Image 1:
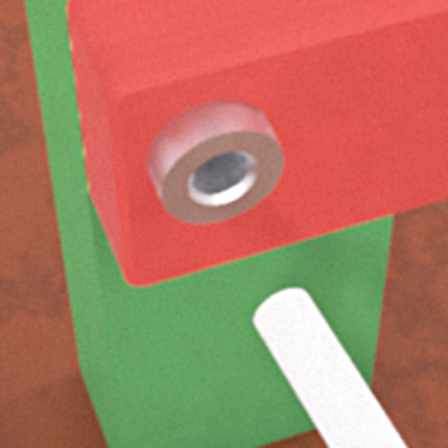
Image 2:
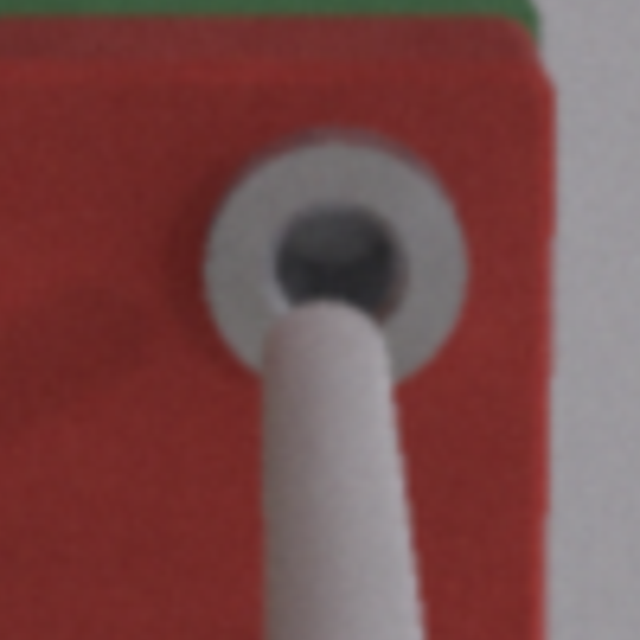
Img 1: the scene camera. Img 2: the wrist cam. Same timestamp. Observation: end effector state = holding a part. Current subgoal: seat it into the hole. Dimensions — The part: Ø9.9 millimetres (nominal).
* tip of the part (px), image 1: (281, 310)
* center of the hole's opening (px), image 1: (223, 178)
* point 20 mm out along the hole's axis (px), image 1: (264, 262)
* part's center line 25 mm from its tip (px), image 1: (353, 425)
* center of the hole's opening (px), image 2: (336, 272)
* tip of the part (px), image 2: (323, 360)
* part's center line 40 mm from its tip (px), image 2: (340, 584)
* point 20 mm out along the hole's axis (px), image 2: (339, 333)
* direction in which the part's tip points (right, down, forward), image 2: [-0.01, -0.34, 0.94]
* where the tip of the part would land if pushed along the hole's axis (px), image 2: (319, 267)
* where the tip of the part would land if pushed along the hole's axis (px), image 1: (221, 184)
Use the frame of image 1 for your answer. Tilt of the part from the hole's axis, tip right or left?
left
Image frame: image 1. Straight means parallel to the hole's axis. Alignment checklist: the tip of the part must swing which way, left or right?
right
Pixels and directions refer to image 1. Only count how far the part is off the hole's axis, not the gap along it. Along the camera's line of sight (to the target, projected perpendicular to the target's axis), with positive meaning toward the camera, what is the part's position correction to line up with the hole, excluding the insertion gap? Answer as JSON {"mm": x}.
{"mm": 1.3}
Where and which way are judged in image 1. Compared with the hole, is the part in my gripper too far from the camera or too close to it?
It's too far from the camera.
